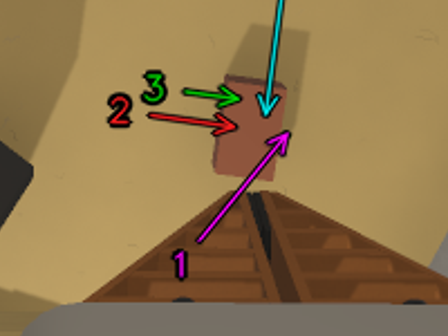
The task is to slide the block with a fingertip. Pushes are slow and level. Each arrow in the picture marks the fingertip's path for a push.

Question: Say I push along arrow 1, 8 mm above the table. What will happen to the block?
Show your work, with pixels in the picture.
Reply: The push goes from (199, 240) to (286, 134).
In the picture, it goes mostly up.
The center of mass is at (248, 126).
The push's line passes right of the center of mass.
Pushing up, right of the center of mass, turns it counterclockwise.
Answer: It slides, and turns counterclockwise by about 30° (seen from above).
